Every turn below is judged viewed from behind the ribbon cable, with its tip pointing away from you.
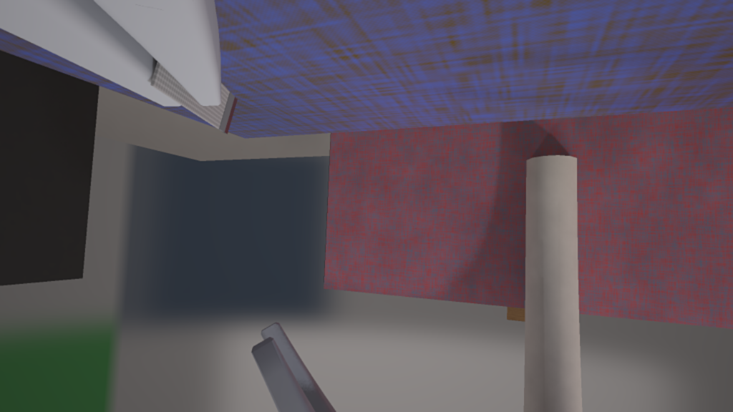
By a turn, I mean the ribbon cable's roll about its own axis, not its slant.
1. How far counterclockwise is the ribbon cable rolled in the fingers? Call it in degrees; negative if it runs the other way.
-18
